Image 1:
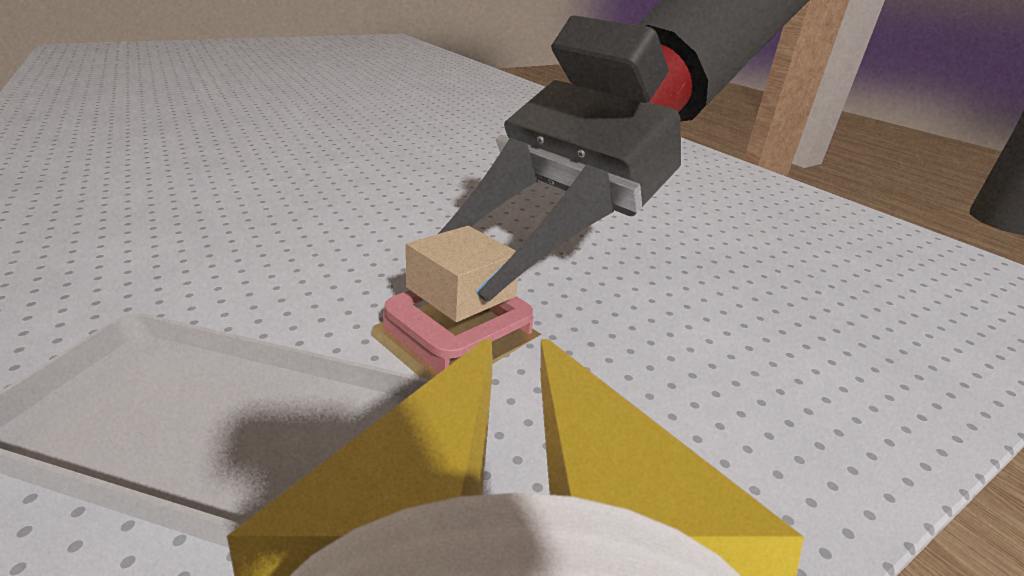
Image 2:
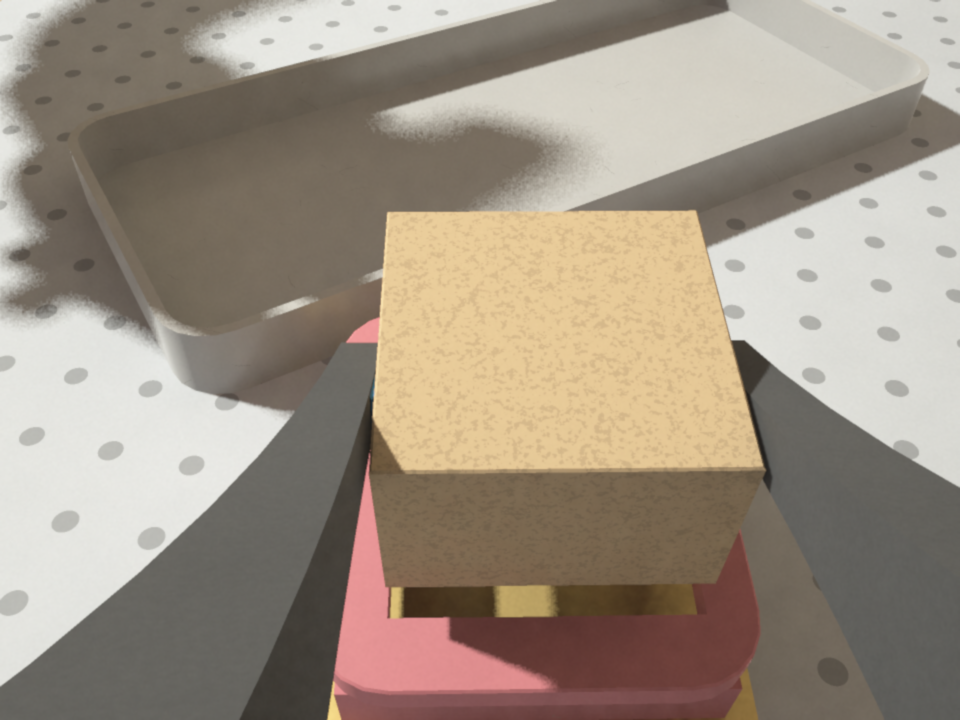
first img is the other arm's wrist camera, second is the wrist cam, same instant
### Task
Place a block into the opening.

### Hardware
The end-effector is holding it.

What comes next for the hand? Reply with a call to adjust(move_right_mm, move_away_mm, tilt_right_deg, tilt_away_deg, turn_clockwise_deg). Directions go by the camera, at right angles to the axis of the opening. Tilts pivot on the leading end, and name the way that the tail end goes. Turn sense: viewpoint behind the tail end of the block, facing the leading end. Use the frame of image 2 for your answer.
adjust(0.1, -0.1, 0, 0, 0)
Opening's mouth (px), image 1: (461, 304)
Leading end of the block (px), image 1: (461, 292)
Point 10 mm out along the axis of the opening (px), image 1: (461, 290)
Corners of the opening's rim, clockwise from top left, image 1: (405, 299), (465, 277), (515, 308), (455, 335)
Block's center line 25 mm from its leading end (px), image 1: (463, 255)
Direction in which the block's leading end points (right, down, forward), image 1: [-0.10, 0.85, 0.51]
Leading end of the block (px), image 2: (540, 450)
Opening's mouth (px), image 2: (537, 480)
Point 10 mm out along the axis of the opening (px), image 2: (541, 446)
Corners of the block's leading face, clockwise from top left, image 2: (398, 340), (665, 339), (715, 584), (385, 588)
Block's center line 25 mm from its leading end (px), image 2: (551, 347)
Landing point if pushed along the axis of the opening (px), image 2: (537, 479)
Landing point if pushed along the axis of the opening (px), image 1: (460, 304)
